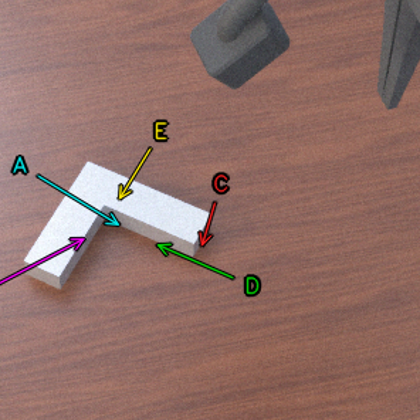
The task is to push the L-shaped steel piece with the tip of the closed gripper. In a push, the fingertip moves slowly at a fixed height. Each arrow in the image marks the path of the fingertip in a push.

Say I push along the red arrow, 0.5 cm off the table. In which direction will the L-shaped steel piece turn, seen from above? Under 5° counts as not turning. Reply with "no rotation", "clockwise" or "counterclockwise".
clockwise

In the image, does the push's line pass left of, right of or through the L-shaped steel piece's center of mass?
Right of it
